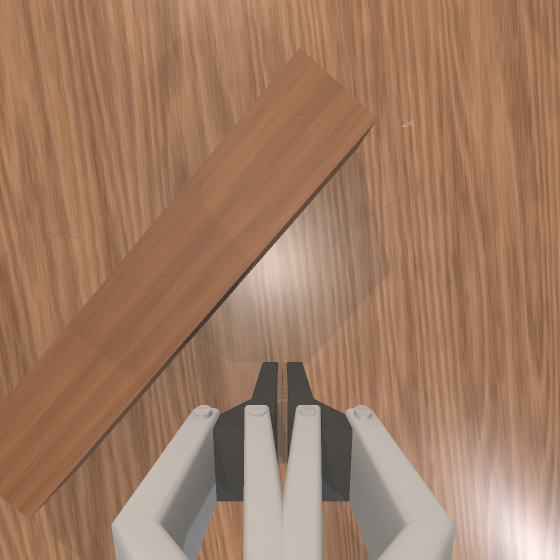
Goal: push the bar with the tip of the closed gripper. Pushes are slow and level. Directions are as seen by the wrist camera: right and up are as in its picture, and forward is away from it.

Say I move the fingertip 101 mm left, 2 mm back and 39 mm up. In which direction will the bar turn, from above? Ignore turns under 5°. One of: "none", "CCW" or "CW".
CW

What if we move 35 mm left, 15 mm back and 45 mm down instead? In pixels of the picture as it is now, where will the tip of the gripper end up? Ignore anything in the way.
[181, 534]

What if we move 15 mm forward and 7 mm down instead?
[282, 392]
